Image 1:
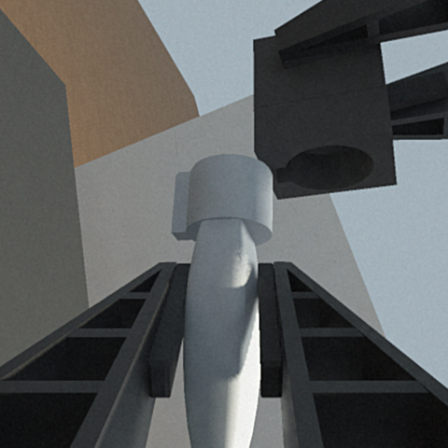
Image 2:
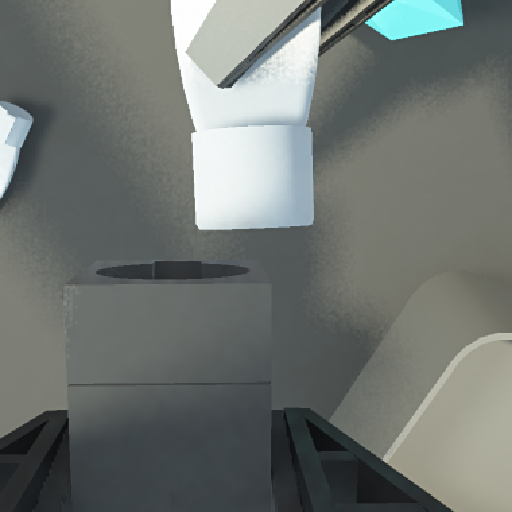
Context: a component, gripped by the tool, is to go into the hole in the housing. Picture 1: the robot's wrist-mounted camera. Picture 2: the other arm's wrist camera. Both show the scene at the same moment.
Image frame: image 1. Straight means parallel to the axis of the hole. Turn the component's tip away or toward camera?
away
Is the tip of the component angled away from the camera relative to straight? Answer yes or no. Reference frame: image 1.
no
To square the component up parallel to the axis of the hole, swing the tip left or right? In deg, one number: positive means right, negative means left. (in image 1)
-2
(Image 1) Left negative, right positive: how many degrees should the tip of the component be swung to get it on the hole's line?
-2°
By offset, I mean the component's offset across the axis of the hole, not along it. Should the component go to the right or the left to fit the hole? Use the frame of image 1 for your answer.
It should go to the right.
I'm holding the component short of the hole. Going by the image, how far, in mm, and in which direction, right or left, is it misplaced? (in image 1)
16.3 mm, left
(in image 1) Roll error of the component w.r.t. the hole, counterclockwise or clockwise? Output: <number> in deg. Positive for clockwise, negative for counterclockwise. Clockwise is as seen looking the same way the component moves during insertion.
4
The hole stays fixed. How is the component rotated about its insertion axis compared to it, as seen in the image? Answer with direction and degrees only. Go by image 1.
clockwise 4 degrees
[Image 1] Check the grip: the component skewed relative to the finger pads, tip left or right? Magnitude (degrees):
1° right
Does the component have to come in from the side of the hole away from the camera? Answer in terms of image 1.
No
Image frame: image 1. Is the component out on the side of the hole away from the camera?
No
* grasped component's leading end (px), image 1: (231, 173)
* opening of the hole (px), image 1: (329, 169)
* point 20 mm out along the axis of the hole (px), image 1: (337, 279)
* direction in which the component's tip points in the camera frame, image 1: [0.03, -0.92, 0.40]
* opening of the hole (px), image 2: (173, 270)
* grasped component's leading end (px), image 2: (255, 227)
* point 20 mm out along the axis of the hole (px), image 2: (170, 56)
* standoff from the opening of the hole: 3.3 mm
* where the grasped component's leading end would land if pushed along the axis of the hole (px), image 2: (255, 256)
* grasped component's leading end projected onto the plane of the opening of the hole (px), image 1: (231, 155)
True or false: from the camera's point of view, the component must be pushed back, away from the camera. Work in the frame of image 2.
False
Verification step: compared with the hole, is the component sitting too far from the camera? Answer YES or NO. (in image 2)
YES
